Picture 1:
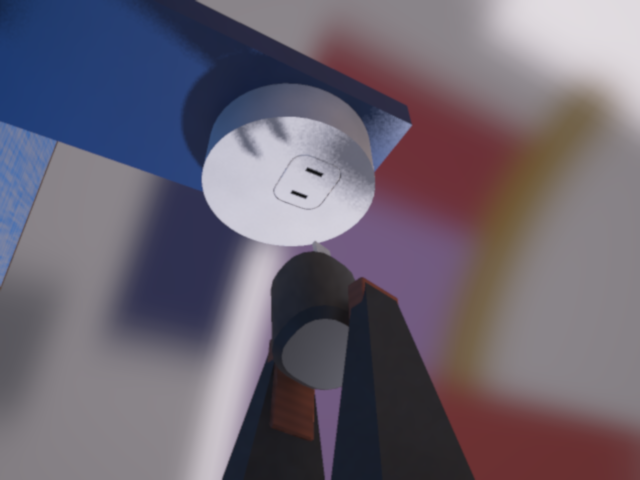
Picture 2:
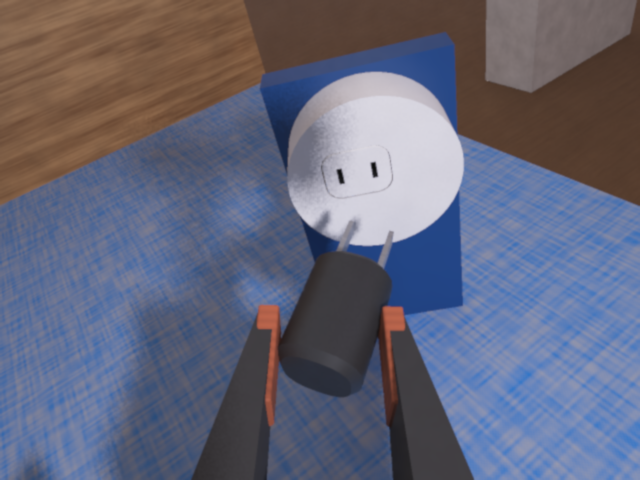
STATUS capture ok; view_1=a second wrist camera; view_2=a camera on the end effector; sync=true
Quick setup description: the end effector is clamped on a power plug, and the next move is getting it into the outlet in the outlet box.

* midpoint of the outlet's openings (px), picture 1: (306, 183)
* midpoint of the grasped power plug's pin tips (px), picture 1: (308, 260)
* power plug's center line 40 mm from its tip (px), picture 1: (321, 331)
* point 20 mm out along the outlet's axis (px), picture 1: (306, 221)
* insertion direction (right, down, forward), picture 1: [-0.02, -0.75, 0.66]
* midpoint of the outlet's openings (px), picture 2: (357, 173)
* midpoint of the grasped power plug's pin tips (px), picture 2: (371, 231)
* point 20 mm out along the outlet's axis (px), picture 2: (362, 205)
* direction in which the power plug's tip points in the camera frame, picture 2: [0.34, -0.75, 0.56]
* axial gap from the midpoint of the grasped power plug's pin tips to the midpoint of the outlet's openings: 0.0359 m
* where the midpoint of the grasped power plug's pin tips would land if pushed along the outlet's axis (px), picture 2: (360, 169)
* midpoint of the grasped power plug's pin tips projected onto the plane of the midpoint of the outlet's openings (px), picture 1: (307, 187)
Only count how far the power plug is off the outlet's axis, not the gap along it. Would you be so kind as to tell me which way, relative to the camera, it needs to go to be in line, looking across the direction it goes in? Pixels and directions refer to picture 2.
Away from the camera
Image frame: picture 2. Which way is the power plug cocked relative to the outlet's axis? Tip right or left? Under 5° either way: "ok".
right
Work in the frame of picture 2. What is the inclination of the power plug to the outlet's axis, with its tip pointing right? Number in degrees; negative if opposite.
+23
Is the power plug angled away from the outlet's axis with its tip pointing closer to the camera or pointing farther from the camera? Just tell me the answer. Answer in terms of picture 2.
closer
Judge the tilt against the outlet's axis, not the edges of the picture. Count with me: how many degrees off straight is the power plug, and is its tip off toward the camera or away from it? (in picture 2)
8 degrees, toward the camera.
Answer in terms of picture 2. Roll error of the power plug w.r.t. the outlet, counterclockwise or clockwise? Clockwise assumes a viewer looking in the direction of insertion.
clockwise
